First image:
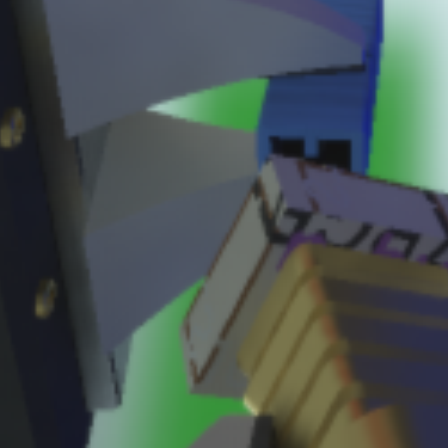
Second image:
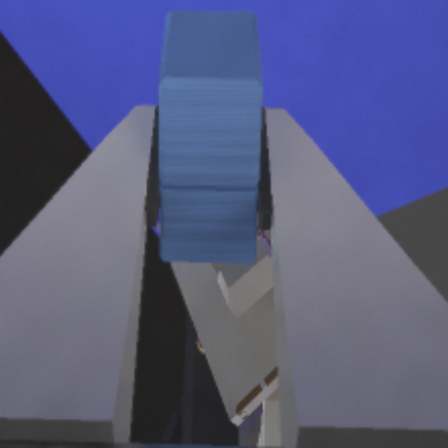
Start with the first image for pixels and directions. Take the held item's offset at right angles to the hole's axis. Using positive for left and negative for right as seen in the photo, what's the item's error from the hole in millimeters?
+0.8 mm
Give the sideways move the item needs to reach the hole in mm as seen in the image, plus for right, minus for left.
+0.8 mm
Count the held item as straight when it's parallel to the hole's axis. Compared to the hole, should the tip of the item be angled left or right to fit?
Right.
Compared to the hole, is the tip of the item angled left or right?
Left.
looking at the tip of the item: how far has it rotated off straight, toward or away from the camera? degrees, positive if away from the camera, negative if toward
+14°
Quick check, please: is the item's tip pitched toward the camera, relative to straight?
No
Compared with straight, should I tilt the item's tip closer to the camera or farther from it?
Closer to the camera.
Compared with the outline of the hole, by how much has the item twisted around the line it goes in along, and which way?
Clockwise, 29°.
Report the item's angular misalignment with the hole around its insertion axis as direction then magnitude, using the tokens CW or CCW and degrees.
CW 29
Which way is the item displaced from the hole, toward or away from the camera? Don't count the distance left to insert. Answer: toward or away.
toward
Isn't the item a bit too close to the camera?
Yes
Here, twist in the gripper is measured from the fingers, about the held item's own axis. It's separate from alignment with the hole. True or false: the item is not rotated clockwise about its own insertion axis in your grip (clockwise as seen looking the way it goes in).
False
